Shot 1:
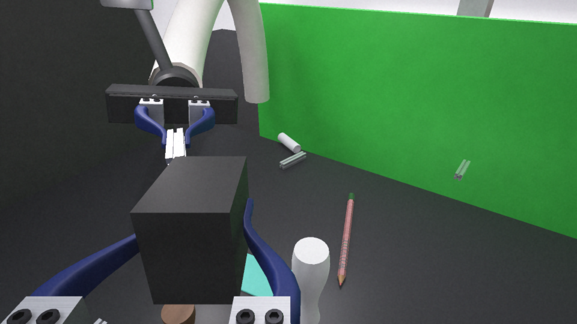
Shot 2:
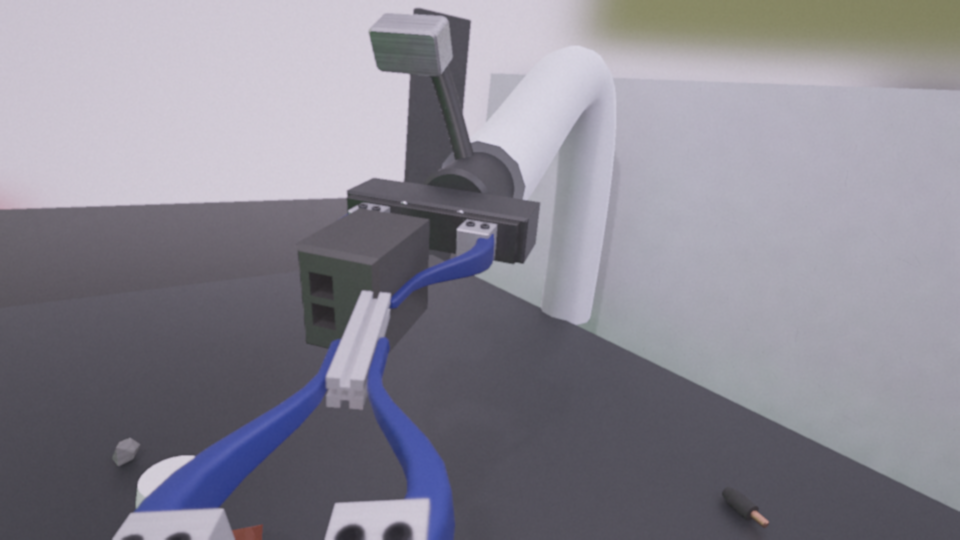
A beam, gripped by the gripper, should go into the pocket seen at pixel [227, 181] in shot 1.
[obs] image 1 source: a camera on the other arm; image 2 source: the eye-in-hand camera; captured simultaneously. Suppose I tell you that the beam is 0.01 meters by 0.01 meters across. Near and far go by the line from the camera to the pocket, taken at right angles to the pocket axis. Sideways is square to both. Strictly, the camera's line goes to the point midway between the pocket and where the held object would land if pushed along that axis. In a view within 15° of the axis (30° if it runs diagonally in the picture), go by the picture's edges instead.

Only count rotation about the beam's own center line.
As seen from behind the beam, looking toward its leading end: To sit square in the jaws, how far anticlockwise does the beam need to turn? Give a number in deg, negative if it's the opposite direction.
9

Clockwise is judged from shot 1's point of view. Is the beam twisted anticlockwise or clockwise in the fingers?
Anticlockwise

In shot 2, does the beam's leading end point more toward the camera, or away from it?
Away
